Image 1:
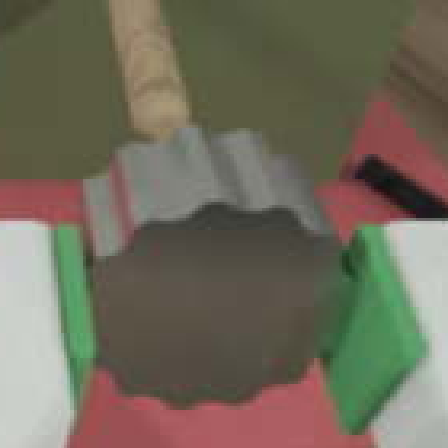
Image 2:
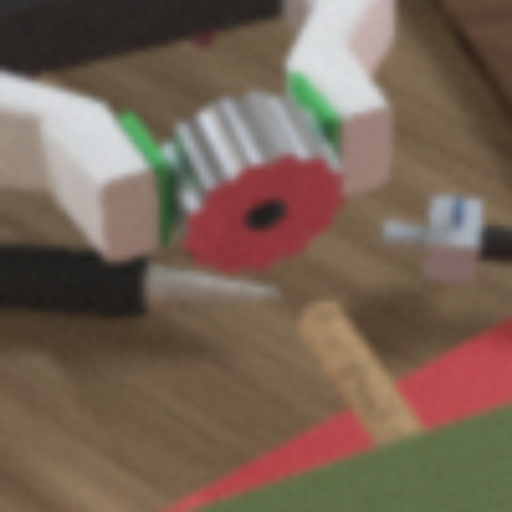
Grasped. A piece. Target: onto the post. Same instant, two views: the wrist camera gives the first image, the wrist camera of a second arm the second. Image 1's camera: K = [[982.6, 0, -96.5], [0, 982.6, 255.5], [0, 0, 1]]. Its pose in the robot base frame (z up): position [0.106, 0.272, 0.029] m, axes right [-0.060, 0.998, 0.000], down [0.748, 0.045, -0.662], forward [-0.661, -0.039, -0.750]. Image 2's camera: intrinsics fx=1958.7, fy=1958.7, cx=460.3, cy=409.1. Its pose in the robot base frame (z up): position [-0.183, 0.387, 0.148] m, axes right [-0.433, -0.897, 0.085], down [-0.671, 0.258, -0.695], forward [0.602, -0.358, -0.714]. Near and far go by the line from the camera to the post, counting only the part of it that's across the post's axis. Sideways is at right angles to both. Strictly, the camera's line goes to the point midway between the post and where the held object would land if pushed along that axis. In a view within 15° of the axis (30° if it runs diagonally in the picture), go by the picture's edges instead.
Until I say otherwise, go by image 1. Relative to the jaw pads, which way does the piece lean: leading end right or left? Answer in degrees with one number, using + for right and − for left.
+3

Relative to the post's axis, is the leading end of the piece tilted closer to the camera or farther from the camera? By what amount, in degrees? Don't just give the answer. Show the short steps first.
If it were straight, the piece would be seen about 49° from end-on
It's seen about 39° from end-on
Its tail end leans 49 - 39 = 10° closer to the camera, so its leading end points farther from the camera
Final answer: Farther, 10°

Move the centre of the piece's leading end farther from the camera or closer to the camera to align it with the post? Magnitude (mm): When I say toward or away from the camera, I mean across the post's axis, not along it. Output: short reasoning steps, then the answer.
Image 1: leading end at (188, 233), post at (163, 127)
Image 2: leading end at (265, 215), post at (315, 313)
Let g be the gap along the axis, d the offset away from image 1's camera, and s the offset to the right in image 1
s ≈ -0.1 mm
In image 1 it looks 11.6 mm out along the axis: 0.68 g + 0.73 d = 11.6
In image 2 it looks 16.7 mm out along the axis: 0.76 g - 0.44 d + 0.48 s = 16.7
Solving: g = 20.3 mm, d = -3.0 mm
Final answer: Farther, 3.0 mm

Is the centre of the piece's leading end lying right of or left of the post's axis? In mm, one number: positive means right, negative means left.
-0.1
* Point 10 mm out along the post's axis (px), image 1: (177, 184)
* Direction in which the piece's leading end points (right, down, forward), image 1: [0.05, -0.62, 0.78]
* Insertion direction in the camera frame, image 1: [0.01, -0.75, 0.66]
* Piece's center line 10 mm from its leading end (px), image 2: (242, 168)
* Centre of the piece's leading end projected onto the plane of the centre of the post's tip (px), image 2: (322, 297)
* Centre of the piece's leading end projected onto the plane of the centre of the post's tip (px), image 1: (158, 110)
